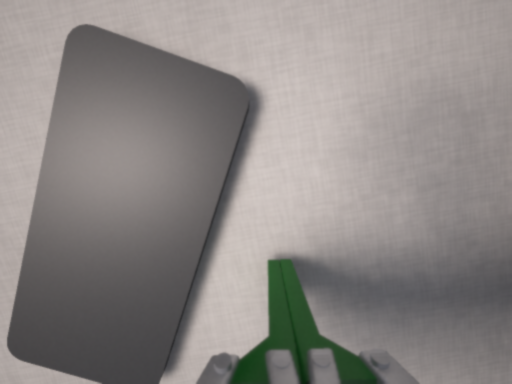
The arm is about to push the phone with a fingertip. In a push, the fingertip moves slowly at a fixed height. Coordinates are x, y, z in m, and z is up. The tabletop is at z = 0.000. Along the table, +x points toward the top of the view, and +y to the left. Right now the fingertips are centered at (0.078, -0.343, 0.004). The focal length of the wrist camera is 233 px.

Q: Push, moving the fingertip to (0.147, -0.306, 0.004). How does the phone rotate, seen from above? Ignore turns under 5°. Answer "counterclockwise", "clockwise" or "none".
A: counterclockwise

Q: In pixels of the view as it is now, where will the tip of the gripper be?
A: (201, 136)

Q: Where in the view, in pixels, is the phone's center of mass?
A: (123, 229)
